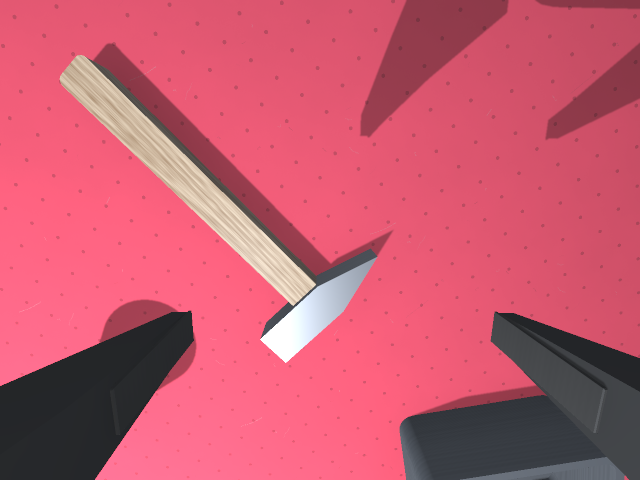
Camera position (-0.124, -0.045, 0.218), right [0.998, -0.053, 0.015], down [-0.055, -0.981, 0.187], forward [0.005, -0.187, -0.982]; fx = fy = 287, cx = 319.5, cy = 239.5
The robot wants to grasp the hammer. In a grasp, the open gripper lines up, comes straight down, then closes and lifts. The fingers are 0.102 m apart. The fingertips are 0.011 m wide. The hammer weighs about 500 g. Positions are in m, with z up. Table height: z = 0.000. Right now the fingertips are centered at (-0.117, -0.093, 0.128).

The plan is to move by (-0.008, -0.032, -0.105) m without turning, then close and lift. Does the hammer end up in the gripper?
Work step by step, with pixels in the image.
Open fingertips: (249, 298) and (390, 298)
Their height above the table: 0.023 m
Way in: clear.
The fingers overlap it by 0.003 m from their tips.
Width at the pads: 0.042 m
Once gripped, the pads press on it about 10° from head-on.
Weight: about 500 g
Center of mass: (301, 293), 0.019 m horizontally from the middle of where it's gripped
The pads can hold that.
Answer: Yes

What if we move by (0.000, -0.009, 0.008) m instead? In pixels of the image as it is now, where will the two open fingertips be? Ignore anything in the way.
(186, 363) and (505, 363)

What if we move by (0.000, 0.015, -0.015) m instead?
(204, 269) and (471, 271)
